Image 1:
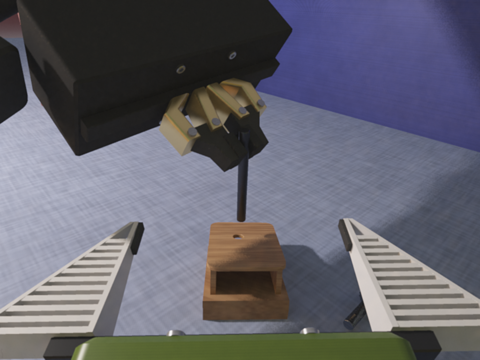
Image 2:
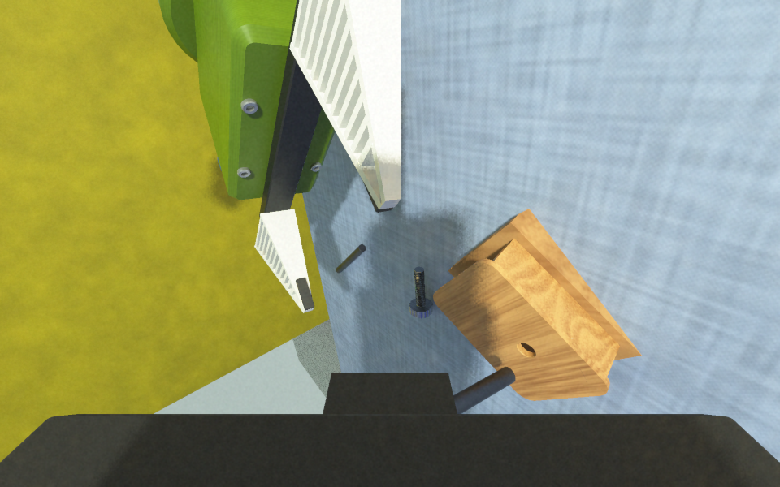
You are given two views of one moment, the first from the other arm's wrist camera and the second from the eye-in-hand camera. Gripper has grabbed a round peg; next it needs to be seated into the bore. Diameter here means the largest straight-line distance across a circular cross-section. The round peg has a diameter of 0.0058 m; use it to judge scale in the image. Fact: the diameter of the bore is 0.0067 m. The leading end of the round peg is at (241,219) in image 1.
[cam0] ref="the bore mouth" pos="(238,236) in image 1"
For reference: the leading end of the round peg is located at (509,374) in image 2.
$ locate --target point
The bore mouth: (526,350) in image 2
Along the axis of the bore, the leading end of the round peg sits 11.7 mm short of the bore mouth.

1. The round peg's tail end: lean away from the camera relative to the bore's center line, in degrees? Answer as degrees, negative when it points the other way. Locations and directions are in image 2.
-11

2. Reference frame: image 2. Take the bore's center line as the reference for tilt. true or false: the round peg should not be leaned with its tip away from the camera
true

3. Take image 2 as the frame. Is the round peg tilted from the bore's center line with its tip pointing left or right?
right

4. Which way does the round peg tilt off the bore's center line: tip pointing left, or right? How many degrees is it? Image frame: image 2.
19° right
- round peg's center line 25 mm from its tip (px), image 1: (242,188)
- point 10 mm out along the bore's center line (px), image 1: (238,222)
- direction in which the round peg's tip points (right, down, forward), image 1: [-0.03, 0.79, 0.61]
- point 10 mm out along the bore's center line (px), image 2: (514,369)
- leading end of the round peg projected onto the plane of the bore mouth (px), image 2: (524,351)
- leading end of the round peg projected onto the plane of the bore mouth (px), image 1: (240,236)
